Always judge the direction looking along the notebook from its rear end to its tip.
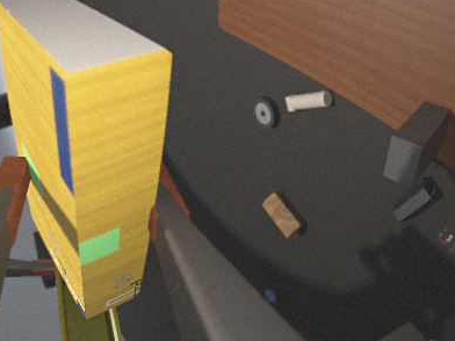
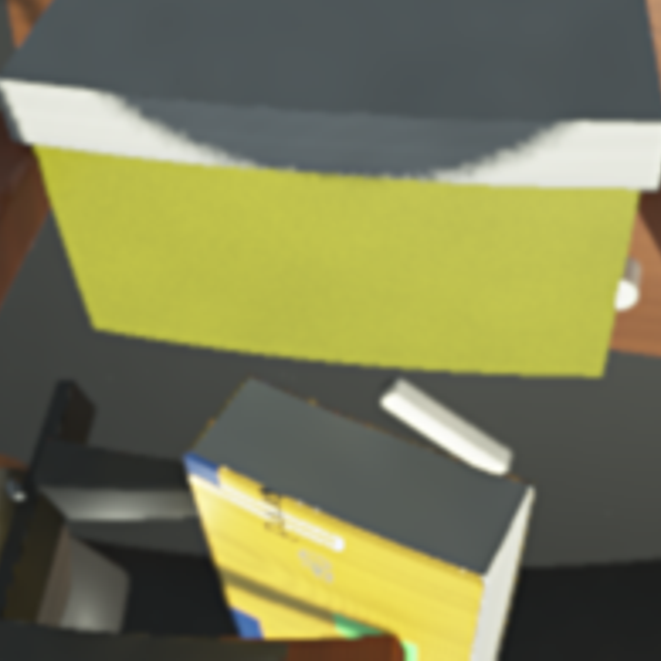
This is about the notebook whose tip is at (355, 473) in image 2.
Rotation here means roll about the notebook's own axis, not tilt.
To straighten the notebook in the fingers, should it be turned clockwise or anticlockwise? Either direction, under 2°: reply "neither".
Clockwise
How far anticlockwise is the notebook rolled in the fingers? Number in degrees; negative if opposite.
24
